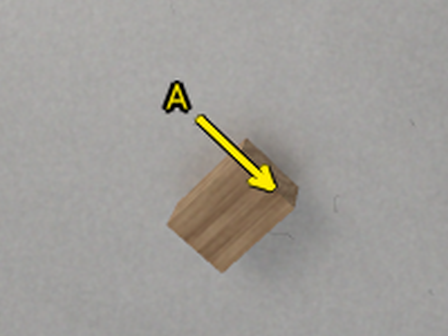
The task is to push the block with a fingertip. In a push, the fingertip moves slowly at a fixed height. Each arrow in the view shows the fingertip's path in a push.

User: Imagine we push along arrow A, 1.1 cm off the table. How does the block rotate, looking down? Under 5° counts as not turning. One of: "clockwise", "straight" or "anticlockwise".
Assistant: clockwise
